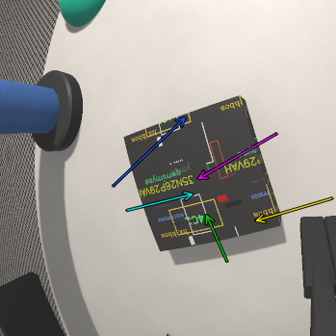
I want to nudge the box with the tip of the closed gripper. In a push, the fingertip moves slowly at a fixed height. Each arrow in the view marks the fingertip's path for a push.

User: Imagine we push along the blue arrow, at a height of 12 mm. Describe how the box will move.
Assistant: It slides, and turns clockwise by about 40° (seen from above).
